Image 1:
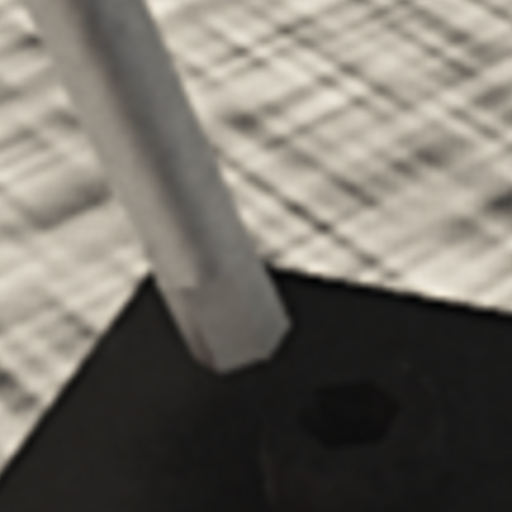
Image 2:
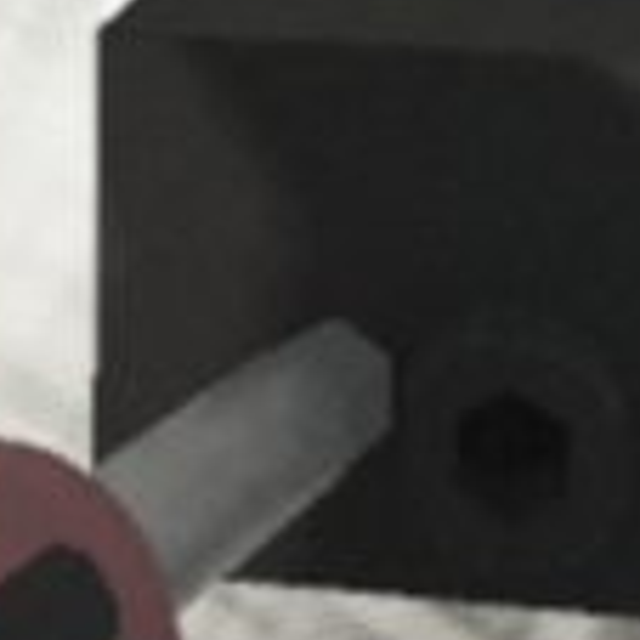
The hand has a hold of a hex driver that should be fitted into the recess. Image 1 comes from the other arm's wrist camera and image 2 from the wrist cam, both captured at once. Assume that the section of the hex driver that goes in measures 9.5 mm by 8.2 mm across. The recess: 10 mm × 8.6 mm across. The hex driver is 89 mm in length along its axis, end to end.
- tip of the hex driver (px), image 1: (244, 346)
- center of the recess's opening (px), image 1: (348, 414)
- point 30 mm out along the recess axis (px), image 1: (311, 137)
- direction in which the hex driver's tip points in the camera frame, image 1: [0.26, 0.75, 0.61]
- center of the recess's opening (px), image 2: (510, 457)
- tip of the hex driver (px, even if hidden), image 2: (341, 382)
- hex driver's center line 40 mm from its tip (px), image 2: (97, 571)
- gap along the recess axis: 1 mm
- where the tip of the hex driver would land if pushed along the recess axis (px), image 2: (342, 376)
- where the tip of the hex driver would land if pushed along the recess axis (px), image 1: (246, 355)
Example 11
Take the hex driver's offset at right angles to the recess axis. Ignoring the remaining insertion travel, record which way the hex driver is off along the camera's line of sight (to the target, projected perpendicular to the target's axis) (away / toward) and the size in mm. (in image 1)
Away, 10 mm
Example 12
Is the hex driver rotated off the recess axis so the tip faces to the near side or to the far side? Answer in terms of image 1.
near side
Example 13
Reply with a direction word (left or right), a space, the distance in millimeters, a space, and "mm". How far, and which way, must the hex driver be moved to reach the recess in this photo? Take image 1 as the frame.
right 9 mm
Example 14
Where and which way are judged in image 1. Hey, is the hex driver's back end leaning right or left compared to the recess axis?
left
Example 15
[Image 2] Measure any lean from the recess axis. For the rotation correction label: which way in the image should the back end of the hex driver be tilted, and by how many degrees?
Right, 16°
